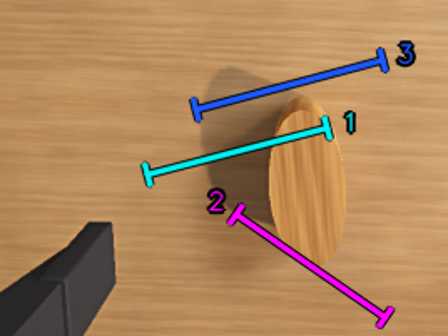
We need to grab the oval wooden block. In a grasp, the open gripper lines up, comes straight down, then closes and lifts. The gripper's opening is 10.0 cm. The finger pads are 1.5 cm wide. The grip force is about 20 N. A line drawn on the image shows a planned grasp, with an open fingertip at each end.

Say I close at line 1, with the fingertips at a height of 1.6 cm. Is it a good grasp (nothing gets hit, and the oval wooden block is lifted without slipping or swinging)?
No
